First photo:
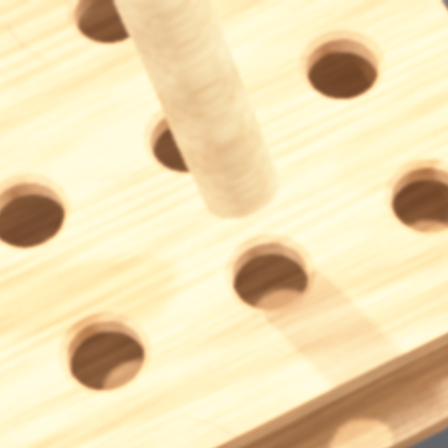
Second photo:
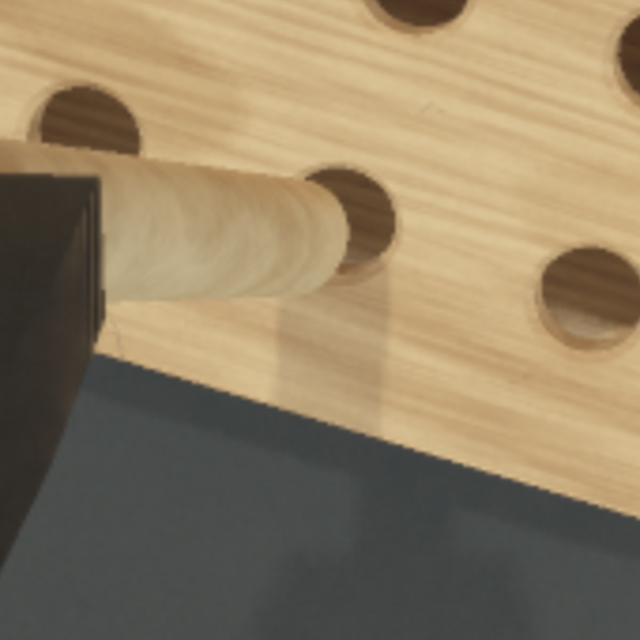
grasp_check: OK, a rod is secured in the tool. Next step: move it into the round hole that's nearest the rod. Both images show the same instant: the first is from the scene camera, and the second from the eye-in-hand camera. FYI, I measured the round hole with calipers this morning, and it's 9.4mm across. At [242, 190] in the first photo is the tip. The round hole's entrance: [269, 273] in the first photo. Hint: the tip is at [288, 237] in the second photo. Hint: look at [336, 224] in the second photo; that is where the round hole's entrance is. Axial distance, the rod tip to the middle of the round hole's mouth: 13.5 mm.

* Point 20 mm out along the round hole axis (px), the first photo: [260, 180]
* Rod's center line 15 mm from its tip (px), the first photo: [199, 87]
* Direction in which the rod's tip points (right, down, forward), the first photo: [0.26, 0.57, 0.78]
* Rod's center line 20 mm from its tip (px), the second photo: [204, 232]
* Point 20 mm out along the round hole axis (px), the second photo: [258, 314]
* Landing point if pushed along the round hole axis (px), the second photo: [340, 181]
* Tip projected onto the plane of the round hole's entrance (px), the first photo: [249, 252]
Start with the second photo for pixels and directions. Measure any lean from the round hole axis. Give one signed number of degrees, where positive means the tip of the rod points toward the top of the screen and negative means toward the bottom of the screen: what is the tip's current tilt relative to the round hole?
-21
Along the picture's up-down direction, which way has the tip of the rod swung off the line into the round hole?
Downward
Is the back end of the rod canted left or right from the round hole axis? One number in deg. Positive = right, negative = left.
1
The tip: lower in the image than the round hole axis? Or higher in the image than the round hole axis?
Higher
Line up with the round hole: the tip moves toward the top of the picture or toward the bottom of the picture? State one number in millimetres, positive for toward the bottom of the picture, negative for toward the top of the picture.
4
